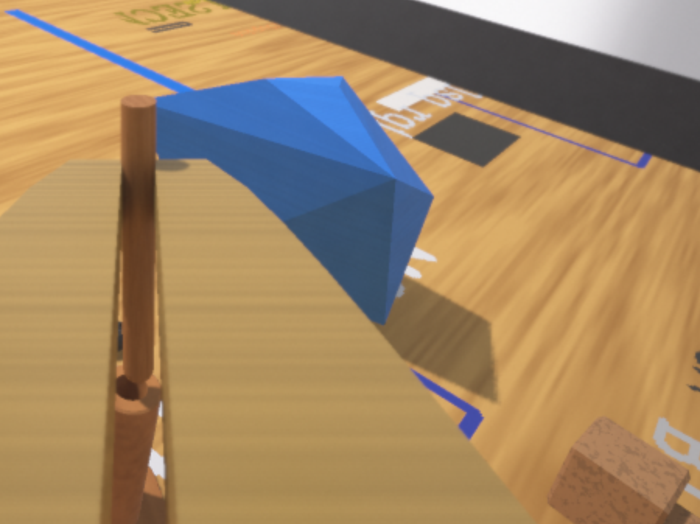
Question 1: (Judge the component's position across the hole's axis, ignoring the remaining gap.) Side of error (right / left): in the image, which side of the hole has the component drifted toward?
Right
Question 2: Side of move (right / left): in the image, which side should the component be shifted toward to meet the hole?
Left
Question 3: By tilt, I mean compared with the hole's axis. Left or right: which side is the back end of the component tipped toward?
Left
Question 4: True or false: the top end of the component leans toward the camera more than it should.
False
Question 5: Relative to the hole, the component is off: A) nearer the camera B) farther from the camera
A
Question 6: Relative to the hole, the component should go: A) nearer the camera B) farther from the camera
B
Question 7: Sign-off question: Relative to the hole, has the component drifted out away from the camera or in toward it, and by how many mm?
In toward the camera, 1.0 mm
